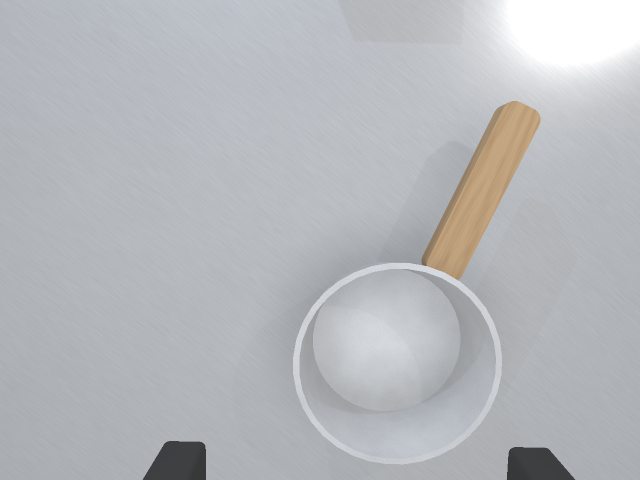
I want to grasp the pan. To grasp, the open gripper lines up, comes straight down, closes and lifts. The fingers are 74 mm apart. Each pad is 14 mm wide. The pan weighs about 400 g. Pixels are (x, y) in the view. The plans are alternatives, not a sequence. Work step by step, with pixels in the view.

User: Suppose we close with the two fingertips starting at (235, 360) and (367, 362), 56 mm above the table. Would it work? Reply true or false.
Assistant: Way in: clear.
Between the pads: nothing. They close 6 mm short of it.
Answer: false

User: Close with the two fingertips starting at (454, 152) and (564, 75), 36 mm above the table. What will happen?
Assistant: Way in: clear.
The fingers overlap it by 9 mm from their tips.
They meet a corner or a slope.
That's too steep for friction to hold.
Answer: It slips out as the fingers close.
